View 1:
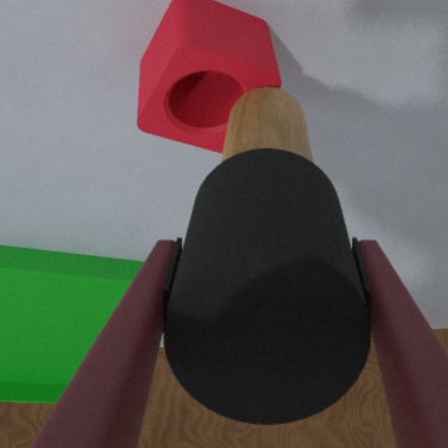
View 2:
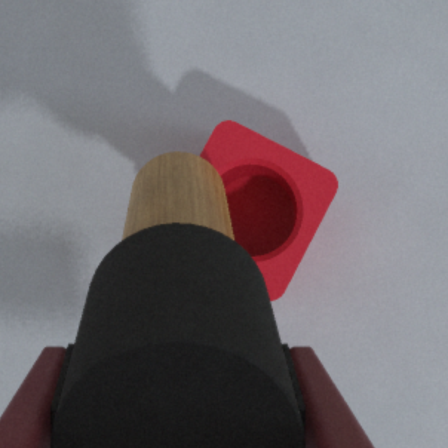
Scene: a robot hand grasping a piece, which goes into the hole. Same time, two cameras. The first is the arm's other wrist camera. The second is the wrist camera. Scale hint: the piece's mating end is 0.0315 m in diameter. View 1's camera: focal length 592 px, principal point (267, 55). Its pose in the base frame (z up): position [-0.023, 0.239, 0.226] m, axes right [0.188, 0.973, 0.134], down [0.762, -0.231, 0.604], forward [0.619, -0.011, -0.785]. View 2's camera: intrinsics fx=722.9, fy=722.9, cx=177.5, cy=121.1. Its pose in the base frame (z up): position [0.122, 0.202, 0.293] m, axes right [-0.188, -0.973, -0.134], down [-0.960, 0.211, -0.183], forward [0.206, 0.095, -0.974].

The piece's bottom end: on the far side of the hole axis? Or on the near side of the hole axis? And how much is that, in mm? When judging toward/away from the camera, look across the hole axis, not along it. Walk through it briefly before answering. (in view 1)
Tip at (267, 122), hole at (207, 103)
Gap along the axis ≈ 9.7 mm
Pushed straight in, it lands at (264, 106)
Its miss has a component of 10.8 px to the far side
Scale that way ≈ 1.76 px/mm
Offset = 10.8 / 1.76 = 6.1 mm
Final answer: Far side, 6.1 mm
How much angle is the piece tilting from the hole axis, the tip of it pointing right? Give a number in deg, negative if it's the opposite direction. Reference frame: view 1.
5
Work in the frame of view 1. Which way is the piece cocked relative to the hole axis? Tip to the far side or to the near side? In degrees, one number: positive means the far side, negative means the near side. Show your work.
If it were straight, the piece would be seen about 45° from end-on
It's seen about 20° from end-on
Its back end leans 45 - 20 = 25° to the near side, so its tip points to the far side
Final answer: 25
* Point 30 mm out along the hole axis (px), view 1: (211, 156)
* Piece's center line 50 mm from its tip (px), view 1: (267, 173)
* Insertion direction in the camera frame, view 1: [-0.13, -0.60, 0.79]
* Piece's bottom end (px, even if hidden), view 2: (178, 194)
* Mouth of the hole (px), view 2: (250, 209)
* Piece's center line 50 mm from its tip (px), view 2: (178, 256)
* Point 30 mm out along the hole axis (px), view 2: (246, 203)
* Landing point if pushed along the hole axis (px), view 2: (181, 197)
